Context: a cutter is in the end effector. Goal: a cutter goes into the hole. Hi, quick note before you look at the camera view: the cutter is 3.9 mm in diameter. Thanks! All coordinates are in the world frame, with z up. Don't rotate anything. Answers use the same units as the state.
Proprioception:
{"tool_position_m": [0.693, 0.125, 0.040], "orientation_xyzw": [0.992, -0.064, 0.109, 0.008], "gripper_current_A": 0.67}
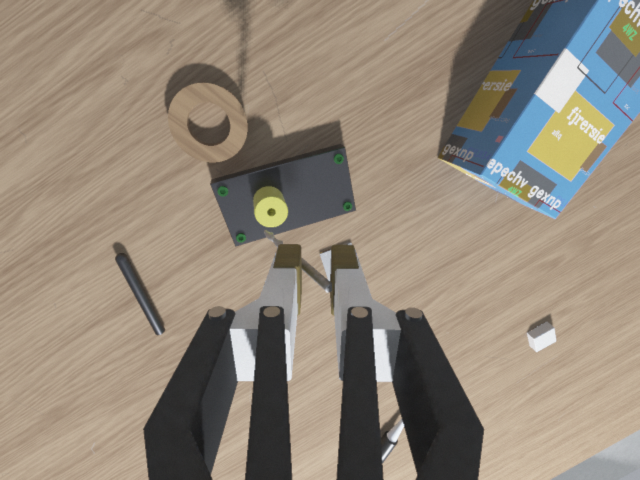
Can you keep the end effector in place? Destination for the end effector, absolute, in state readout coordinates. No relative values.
[0.693, 0.125, 0.040]
